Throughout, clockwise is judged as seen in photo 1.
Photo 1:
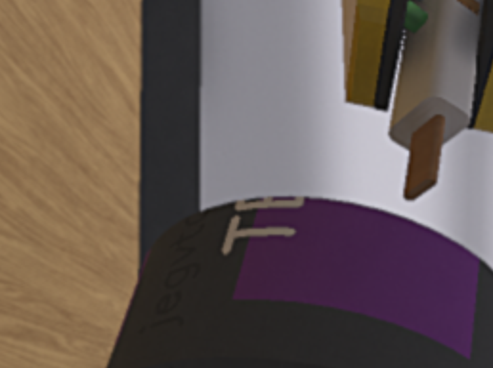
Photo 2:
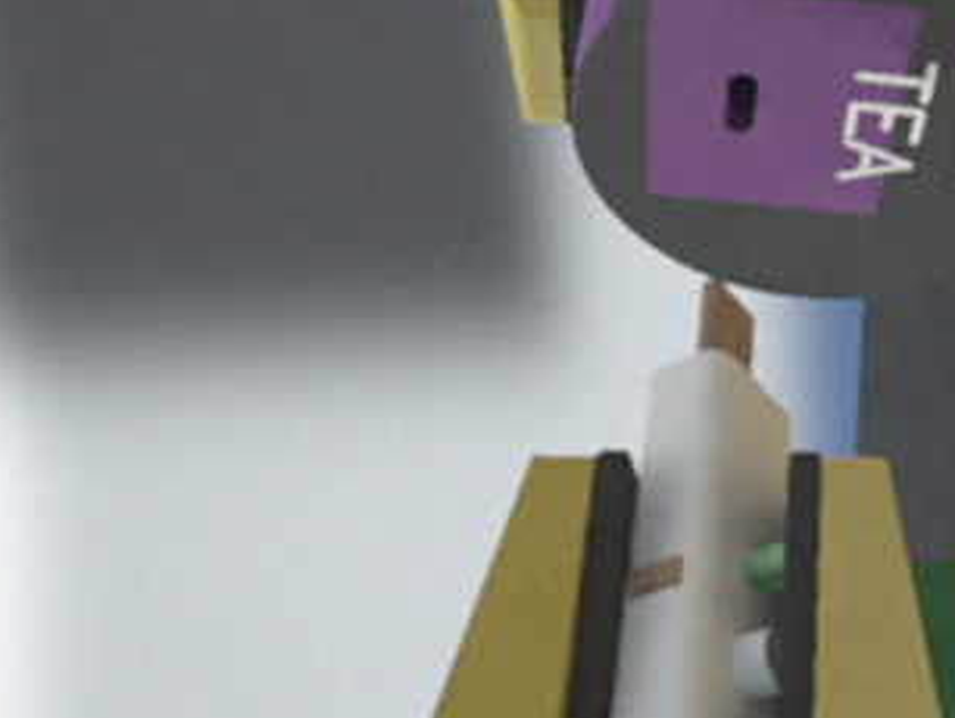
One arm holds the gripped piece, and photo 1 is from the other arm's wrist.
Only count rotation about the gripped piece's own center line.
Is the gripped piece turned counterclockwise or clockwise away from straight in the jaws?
Clockwise

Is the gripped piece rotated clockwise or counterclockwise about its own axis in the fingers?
Clockwise
